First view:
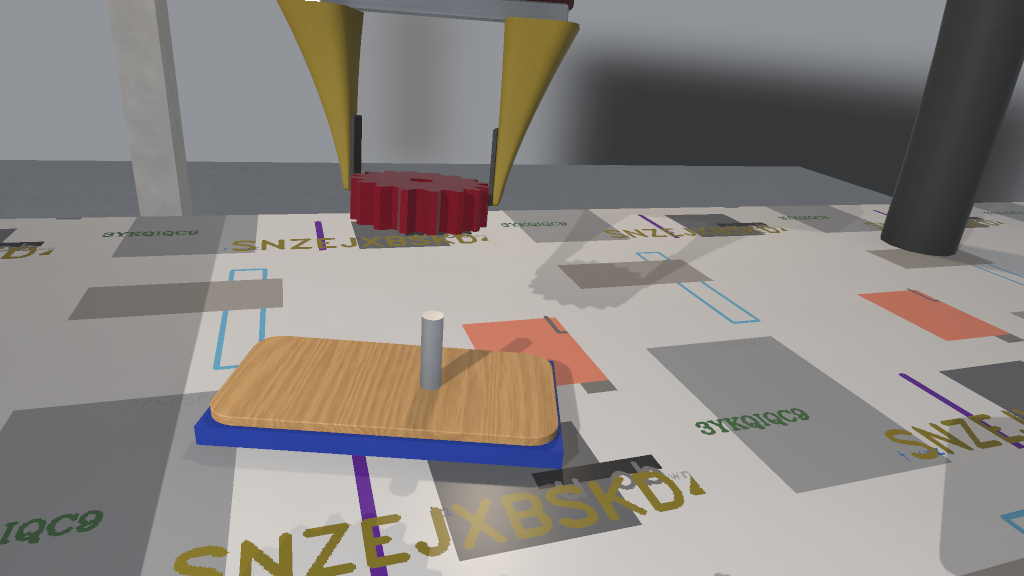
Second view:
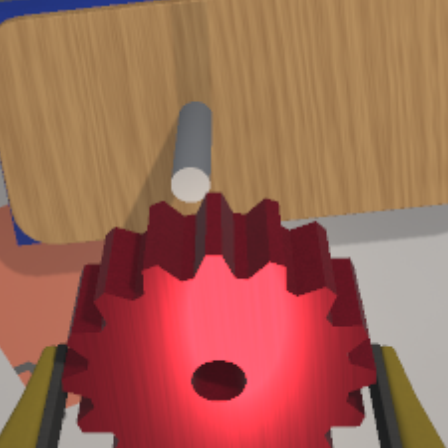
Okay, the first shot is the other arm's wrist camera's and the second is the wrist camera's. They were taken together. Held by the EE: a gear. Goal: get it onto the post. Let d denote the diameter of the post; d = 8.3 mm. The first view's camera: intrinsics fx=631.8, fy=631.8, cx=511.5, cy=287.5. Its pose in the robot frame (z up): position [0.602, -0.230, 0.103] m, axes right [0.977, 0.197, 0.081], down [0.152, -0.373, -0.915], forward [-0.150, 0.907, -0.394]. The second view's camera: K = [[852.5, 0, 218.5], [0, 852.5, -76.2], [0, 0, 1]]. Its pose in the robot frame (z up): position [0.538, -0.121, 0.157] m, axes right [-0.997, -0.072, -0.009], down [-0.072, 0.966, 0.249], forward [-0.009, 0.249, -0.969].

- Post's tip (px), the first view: (432, 315)
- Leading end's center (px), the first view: (419, 220)
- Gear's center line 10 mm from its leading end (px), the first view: (420, 192)
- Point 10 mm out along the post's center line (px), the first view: (433, 291)
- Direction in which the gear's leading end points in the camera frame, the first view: [-0.09, 0.95, 0.29]
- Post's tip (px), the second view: (190, 185)
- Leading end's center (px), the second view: (219, 309)
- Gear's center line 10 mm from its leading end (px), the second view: (219, 358)
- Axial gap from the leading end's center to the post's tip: 36.5 mm
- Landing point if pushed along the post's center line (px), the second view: (220, 190)
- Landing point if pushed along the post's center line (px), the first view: (417, 311)
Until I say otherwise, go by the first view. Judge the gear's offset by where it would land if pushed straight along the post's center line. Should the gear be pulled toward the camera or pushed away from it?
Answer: pulled
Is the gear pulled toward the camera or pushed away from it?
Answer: pushed
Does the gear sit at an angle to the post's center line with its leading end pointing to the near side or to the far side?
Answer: Near side
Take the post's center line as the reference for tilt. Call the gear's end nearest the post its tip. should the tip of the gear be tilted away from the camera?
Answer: yes
